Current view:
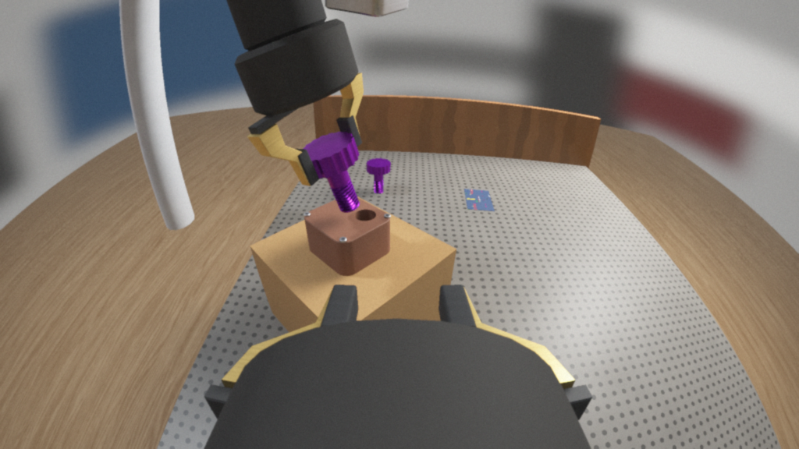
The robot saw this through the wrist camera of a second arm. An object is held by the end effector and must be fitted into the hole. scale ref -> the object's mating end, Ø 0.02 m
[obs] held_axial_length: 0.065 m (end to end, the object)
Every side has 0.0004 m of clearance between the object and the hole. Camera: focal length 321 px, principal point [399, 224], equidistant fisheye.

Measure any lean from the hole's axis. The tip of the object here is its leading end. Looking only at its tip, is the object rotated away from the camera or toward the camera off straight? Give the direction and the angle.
Away from the camera, 5°
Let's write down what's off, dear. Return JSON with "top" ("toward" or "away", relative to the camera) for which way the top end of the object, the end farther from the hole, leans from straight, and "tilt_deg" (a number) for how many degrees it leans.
{"top": "toward", "tilt_deg": 5}
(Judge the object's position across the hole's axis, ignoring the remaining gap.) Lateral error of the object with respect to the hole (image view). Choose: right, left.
Left
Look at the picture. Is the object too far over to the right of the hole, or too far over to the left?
left
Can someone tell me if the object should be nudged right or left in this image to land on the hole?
It should be nudged right.
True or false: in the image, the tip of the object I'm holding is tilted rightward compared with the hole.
True
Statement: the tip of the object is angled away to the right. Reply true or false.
true
